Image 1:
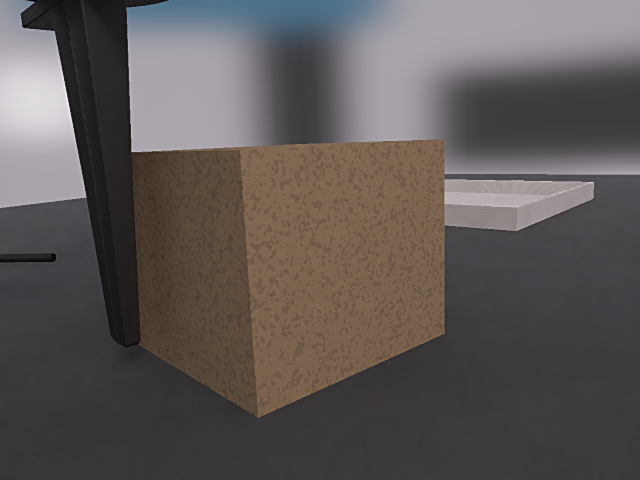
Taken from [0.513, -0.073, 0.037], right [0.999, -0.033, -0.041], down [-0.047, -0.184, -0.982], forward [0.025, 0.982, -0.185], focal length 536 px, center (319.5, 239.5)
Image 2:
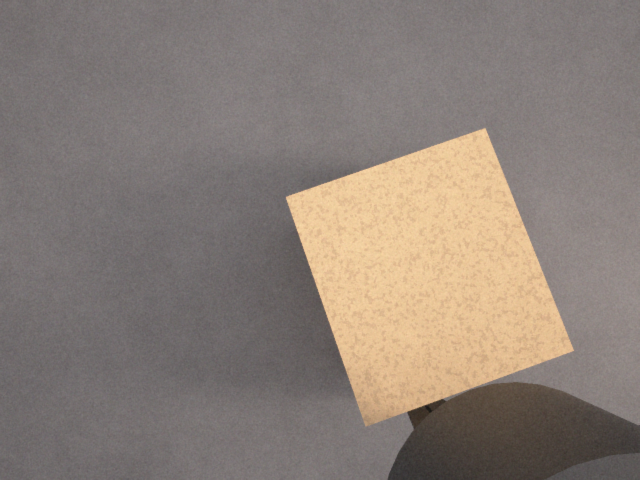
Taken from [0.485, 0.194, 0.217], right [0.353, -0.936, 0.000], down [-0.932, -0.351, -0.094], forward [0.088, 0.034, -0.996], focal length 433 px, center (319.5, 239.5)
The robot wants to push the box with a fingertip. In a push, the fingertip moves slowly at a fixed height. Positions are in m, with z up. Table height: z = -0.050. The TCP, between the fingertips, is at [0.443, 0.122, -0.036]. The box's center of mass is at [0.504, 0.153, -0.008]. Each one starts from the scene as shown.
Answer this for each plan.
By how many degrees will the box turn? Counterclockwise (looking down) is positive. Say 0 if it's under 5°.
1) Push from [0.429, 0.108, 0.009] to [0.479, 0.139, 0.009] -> 0
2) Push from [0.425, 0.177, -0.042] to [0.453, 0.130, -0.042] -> 28
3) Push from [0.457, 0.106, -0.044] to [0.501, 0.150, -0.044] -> 0
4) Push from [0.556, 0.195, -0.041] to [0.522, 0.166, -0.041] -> 0
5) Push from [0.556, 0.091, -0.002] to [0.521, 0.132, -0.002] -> 0
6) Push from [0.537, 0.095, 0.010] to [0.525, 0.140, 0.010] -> 9
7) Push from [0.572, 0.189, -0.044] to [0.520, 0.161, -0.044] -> 0
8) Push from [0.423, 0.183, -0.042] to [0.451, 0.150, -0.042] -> 16
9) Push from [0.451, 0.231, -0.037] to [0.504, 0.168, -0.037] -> -7
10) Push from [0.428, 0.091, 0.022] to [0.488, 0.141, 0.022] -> 0
